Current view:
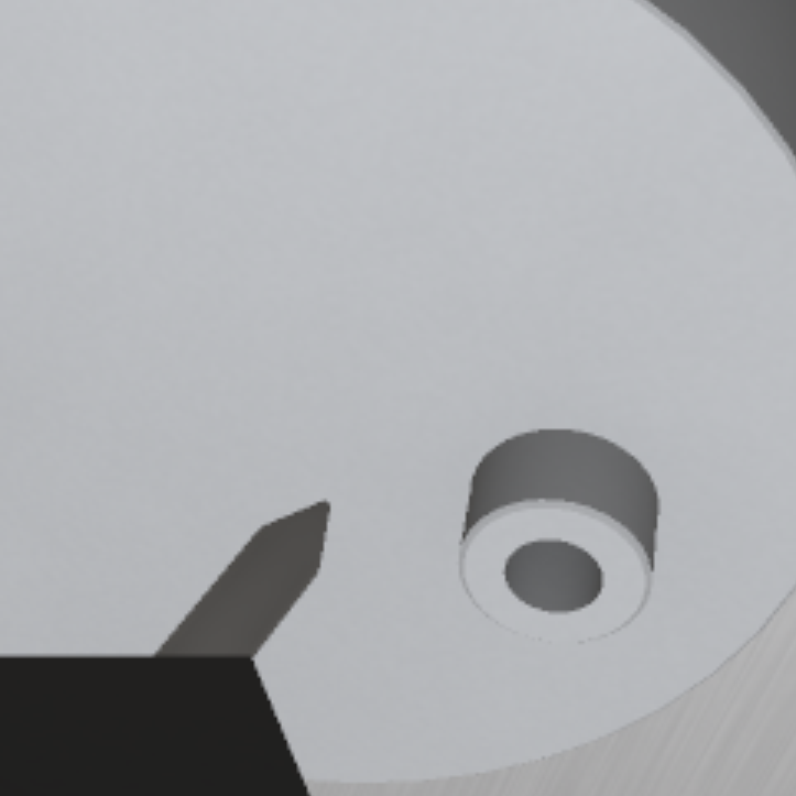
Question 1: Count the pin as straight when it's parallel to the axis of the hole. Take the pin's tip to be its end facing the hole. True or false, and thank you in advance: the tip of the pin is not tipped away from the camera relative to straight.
False

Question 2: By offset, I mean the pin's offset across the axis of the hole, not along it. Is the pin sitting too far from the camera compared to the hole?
No

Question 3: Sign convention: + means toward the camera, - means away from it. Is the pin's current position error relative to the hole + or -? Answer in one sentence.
The error is +.

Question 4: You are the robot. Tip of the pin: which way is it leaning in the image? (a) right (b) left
a

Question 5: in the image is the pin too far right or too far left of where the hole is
too far left

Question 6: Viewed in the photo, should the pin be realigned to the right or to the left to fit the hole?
Right

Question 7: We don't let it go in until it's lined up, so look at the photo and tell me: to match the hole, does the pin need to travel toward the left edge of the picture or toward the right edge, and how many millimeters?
Toward the right edge, 14.1 mm
